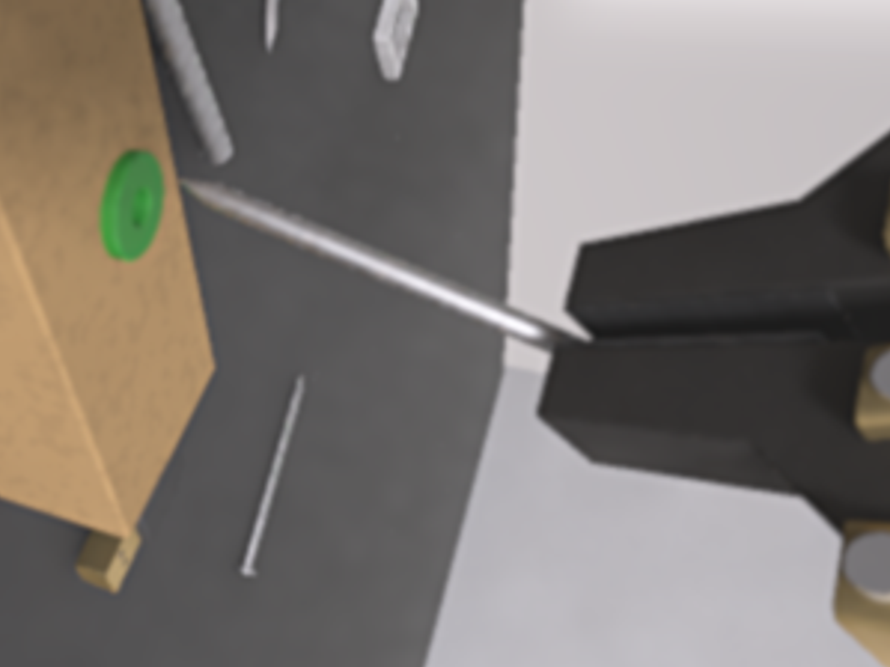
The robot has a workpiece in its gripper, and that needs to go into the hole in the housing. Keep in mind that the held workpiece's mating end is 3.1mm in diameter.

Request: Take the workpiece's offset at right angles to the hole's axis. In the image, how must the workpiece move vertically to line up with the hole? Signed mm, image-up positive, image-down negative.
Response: -3.9 mm
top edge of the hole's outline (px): (144, 188)
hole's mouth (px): (141, 207)
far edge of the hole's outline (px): (149, 208)
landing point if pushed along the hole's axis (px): (139, 174)
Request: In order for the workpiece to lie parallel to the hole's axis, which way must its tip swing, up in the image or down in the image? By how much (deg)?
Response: down, 14°
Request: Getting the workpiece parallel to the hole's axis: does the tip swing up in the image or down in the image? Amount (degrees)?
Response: down, 14°
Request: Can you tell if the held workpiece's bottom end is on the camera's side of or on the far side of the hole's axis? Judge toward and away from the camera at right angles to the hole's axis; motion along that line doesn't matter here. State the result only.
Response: camera's side
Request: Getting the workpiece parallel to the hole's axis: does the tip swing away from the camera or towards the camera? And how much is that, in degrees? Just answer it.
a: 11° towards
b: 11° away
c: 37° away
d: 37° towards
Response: b
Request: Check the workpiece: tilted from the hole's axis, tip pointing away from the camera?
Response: no
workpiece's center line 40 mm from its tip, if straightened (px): (537, 234)
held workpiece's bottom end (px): (179, 180)
